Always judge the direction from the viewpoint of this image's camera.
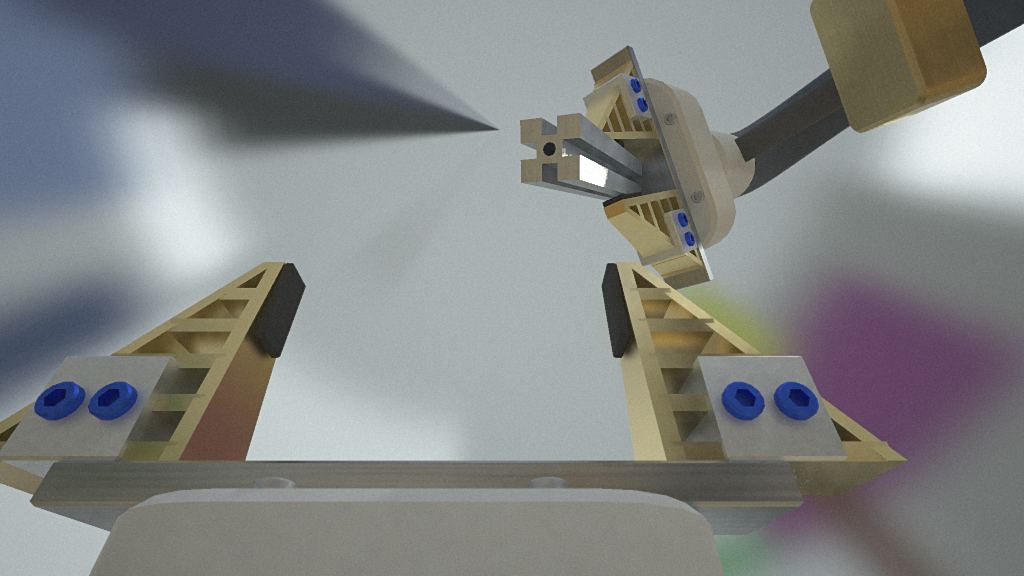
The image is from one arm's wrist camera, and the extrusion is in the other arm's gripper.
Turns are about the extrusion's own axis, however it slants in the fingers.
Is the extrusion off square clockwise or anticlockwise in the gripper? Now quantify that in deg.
Clockwise, 20°
